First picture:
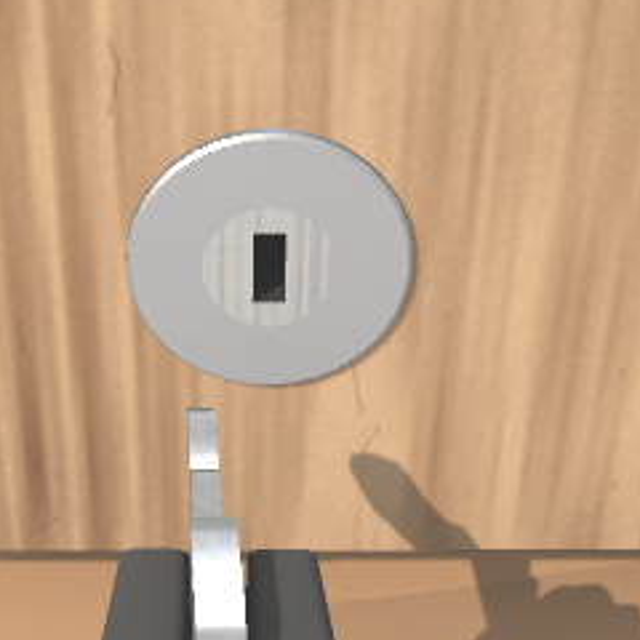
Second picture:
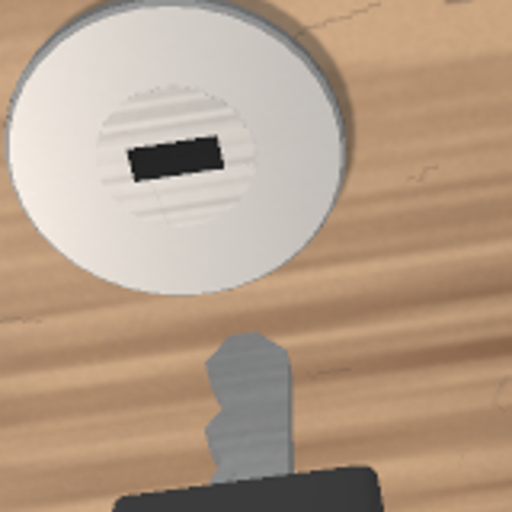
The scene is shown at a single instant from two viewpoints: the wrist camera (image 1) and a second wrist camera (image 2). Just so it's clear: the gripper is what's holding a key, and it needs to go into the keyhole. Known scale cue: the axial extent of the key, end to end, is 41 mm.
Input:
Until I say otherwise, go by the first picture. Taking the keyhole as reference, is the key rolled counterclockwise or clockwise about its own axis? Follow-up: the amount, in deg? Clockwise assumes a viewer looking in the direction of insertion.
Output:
0°

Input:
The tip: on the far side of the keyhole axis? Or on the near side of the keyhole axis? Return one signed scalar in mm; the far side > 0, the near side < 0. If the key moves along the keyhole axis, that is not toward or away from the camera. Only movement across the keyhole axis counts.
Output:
4.5

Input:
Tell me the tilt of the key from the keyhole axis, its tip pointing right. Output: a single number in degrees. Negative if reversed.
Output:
-3

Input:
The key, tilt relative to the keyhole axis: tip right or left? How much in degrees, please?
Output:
3° left

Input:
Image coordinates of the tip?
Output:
(200, 417)

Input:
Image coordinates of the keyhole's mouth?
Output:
(269, 268)

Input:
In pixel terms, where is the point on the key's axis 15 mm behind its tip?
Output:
(207, 528)

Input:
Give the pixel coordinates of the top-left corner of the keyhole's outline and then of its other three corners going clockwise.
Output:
(253, 233), (286, 233), (284, 302), (252, 302)

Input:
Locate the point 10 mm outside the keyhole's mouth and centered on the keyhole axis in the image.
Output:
(271, 326)

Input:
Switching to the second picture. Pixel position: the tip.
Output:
(246, 346)

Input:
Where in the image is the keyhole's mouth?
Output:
(175, 158)

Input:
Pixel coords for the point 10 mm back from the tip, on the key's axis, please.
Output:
(244, 427)

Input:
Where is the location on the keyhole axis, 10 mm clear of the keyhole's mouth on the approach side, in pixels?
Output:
(170, 229)

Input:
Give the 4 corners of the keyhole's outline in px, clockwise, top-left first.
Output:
(125, 148), (217, 134), (224, 168), (134, 182)

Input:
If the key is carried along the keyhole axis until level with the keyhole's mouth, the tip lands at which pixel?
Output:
(247, 217)

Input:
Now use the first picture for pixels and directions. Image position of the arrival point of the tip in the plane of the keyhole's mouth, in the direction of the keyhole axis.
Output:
(202, 311)

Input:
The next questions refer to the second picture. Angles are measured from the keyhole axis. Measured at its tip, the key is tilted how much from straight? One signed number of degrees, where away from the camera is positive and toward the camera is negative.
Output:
+3°

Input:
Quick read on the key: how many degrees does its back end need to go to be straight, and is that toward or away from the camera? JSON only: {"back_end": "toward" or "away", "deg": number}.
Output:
{"back_end": "away", "deg": 3}
